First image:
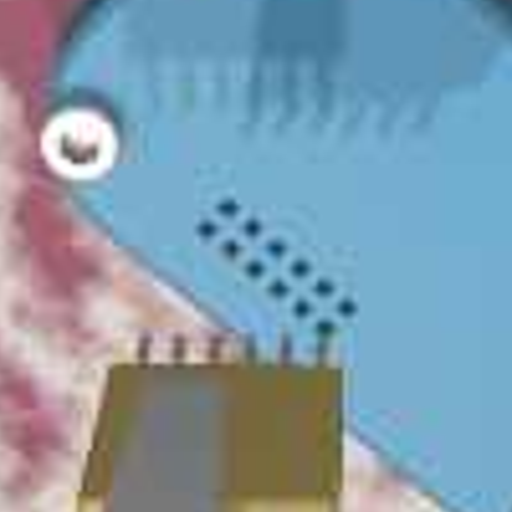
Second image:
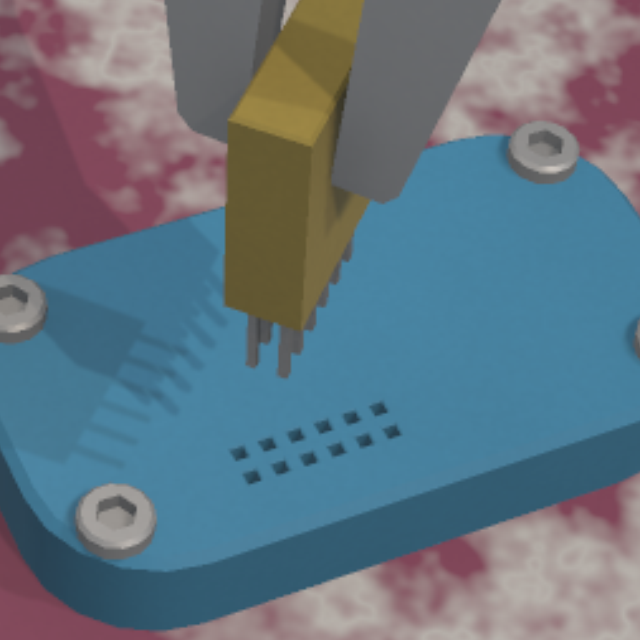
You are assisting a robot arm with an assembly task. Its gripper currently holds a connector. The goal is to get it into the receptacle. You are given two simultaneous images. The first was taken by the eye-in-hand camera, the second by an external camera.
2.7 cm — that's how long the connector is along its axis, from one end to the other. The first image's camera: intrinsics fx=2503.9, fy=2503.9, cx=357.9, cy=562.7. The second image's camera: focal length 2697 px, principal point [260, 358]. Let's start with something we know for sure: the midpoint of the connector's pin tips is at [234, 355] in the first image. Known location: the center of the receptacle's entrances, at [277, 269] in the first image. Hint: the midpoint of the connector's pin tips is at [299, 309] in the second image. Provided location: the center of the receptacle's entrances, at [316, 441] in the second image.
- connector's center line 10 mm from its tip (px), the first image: [225, 417]
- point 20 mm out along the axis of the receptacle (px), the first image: [267, 391]
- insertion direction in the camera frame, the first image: [0.01, -0.54, 0.84]
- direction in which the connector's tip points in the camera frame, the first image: [0.02, -0.50, 0.86]
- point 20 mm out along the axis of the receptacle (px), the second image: [340, 285]
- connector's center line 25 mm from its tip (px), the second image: [313, 77]
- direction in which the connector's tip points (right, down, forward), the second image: [-0.03, 0.63, 0.78]
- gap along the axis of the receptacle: 19 mm
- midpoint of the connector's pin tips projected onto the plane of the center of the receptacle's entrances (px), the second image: [280, 453]
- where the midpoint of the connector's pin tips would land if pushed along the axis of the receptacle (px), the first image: [246, 244]
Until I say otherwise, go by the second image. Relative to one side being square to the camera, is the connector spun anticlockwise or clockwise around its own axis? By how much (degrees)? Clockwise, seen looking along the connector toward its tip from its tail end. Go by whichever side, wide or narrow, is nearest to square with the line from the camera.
clockwise, 19.4°
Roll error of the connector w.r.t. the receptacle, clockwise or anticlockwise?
anticlockwise
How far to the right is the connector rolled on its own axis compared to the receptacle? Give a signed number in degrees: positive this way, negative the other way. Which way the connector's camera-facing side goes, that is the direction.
+43.1
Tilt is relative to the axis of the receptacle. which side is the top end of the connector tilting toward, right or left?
left
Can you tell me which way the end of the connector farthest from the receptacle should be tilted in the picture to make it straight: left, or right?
Right
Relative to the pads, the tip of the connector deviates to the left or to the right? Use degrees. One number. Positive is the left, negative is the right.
-5.0
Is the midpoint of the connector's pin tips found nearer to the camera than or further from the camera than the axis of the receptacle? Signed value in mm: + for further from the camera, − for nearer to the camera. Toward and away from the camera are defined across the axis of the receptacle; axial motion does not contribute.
-2
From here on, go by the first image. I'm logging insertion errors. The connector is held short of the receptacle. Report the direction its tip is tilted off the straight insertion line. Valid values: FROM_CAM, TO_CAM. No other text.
FROM_CAM
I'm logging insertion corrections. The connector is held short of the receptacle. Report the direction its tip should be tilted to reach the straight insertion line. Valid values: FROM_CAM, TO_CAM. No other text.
TO_CAM
